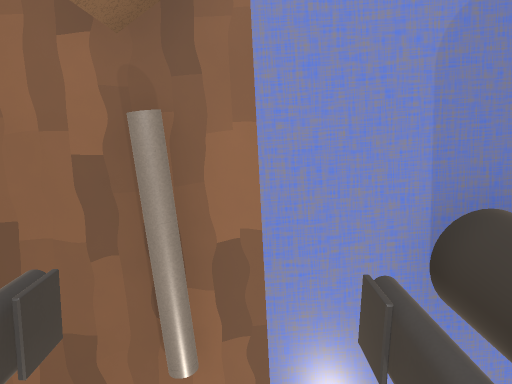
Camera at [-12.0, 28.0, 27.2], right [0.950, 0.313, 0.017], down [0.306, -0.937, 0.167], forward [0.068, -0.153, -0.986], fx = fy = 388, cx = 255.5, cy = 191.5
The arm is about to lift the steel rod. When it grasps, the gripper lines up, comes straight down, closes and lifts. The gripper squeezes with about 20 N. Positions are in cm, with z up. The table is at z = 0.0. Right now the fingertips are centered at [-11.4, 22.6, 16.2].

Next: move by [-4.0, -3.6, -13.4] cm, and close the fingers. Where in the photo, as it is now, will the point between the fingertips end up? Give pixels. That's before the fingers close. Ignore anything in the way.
[156, 244]

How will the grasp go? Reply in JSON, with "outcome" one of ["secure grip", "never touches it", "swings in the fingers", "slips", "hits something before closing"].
{"outcome": "never touches it"}

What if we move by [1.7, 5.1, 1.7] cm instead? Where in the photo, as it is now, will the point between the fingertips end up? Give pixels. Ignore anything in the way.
[333, 169]

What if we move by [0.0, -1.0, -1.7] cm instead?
[207, 310]
